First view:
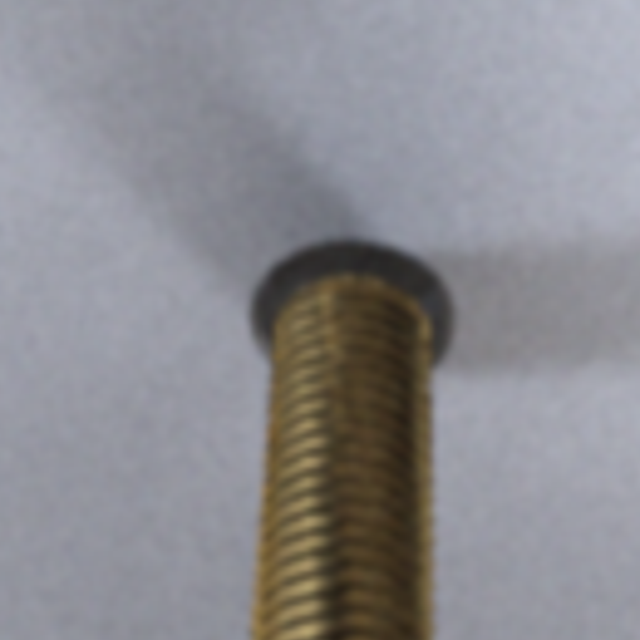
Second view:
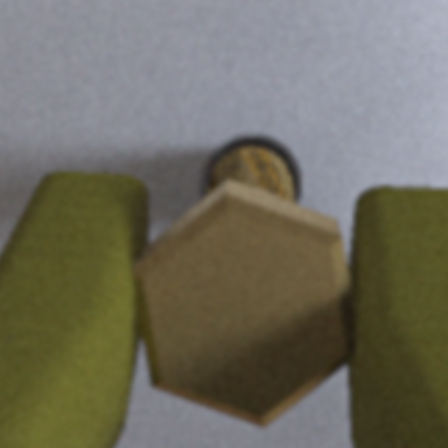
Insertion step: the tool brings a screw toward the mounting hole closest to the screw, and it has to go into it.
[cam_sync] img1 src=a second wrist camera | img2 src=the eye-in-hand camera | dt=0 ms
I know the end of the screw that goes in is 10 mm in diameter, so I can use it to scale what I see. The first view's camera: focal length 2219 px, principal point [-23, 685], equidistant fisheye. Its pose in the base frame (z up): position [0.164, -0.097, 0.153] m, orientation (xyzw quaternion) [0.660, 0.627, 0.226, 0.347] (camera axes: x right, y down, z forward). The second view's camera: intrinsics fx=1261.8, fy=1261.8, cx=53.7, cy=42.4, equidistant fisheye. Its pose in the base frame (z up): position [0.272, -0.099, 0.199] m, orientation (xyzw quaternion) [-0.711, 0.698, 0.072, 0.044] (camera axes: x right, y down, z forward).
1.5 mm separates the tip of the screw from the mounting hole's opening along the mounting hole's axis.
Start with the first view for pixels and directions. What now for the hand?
It's lined up and straight, so slide it straight in.
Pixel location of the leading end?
[351, 336]
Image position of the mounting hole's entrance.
[352, 320]
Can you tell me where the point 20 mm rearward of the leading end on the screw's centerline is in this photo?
[344, 567]
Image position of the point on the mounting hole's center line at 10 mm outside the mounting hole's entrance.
[350, 427]
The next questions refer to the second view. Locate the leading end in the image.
[250, 186]
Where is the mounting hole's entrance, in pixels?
[250, 184]
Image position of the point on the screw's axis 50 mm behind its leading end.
[247, 276]
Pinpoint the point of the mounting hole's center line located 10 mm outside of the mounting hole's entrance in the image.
[250, 197]
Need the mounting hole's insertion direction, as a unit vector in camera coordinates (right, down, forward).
[0.16, -0.04, 0.99]
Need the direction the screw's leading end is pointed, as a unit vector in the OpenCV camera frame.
[0.16, -0.04, 0.99]
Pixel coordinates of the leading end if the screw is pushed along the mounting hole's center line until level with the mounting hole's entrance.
[250, 184]
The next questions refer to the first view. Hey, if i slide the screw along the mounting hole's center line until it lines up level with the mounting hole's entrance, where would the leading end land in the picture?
[352, 320]
